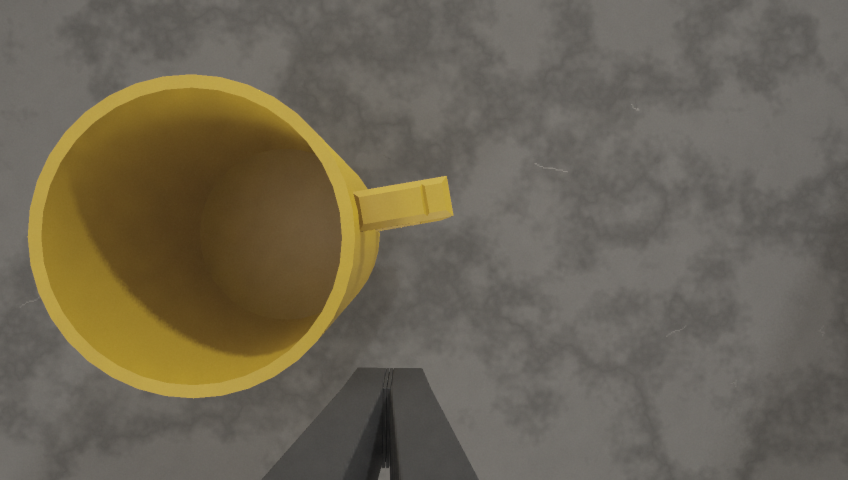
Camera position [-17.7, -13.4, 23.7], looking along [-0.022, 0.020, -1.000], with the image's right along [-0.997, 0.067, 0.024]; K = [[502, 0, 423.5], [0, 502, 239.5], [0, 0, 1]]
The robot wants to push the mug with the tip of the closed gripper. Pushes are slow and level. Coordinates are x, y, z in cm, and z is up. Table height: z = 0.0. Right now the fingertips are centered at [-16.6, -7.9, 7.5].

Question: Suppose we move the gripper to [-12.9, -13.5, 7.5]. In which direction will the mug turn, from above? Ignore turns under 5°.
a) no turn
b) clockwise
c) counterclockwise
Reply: a

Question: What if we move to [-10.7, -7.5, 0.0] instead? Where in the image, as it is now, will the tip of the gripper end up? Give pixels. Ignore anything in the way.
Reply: [273, 366]
